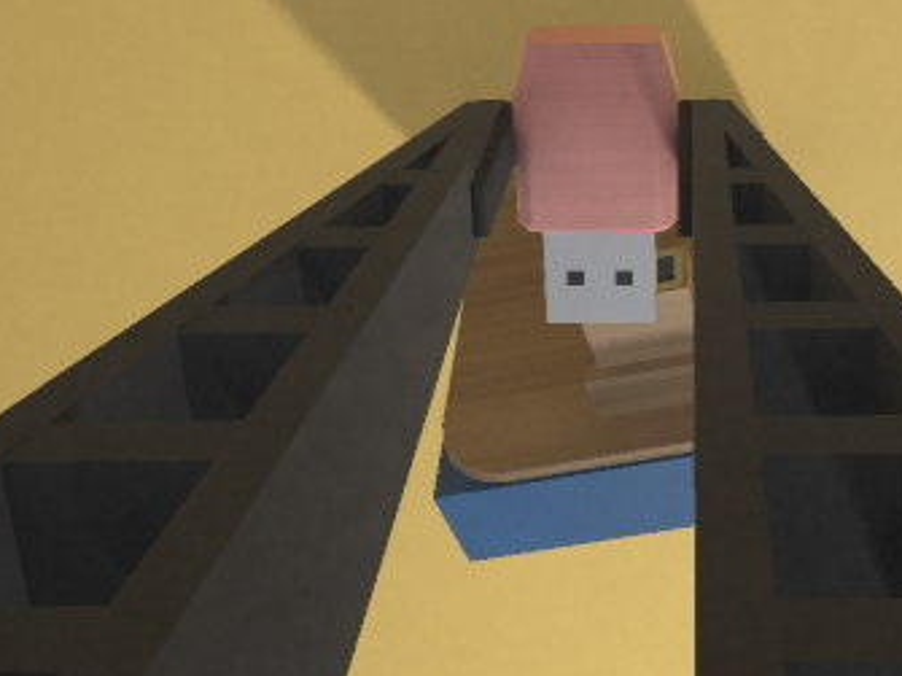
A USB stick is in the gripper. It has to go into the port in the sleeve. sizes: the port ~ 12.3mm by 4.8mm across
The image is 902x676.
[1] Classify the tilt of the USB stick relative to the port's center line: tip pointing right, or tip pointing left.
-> Left

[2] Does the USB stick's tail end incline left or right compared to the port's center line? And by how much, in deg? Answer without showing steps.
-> Right, 16°

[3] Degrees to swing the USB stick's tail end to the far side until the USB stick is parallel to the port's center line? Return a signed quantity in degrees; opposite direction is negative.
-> -15

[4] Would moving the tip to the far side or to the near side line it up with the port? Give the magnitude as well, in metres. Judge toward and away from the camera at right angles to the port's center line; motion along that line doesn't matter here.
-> Far side, 0.023 m

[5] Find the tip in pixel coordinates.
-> (602, 313)

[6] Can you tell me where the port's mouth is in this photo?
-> (631, 275)

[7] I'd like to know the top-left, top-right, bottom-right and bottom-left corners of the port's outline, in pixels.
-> (589, 270), (674, 255), (675, 280), (587, 296)

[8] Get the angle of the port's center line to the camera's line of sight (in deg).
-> 45°

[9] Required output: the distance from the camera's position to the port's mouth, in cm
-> 16.2 cm

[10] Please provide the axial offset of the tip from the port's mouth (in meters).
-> 0.019 m

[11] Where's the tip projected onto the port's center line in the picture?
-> (597, 174)
